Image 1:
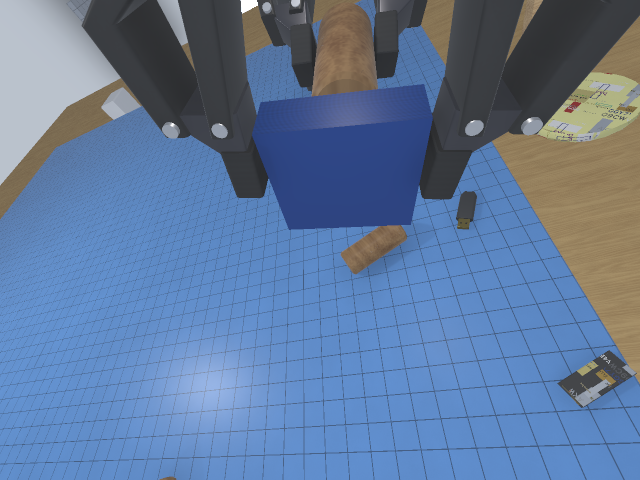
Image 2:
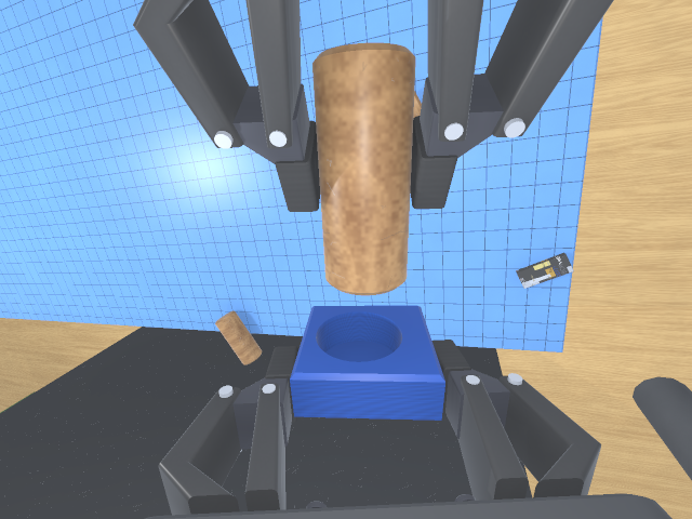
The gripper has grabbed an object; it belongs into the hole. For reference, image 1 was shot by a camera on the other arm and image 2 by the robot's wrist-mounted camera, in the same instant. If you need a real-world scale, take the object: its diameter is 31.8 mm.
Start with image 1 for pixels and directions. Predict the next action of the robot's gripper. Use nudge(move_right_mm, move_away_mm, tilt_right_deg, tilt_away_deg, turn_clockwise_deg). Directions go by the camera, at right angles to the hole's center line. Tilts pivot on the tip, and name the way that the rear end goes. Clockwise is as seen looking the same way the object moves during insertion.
nudge(-3.1, 2.5, 0, 0, 0)

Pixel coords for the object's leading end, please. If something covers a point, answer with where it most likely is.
(344, 109)

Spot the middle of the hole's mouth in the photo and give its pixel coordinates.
(337, 152)

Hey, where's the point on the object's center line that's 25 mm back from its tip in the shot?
(344, 79)

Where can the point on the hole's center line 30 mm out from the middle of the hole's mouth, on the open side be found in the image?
(338, 110)

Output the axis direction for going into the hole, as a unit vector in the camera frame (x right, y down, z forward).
[-0.05, 0.84, -0.53]

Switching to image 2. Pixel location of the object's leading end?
(365, 279)

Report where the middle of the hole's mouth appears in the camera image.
(358, 333)

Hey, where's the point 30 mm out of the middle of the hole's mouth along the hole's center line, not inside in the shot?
(357, 270)

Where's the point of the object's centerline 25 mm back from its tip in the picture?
(365, 217)

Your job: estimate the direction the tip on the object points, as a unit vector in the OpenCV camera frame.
[0.04, 0.93, 0.37]

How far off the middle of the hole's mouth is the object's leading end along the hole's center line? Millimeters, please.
27 mm

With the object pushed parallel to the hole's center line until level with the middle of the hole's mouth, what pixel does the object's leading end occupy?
(366, 336)

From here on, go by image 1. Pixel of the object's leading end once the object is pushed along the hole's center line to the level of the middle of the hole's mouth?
(344, 148)

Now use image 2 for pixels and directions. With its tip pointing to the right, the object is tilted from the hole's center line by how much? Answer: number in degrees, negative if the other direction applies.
0
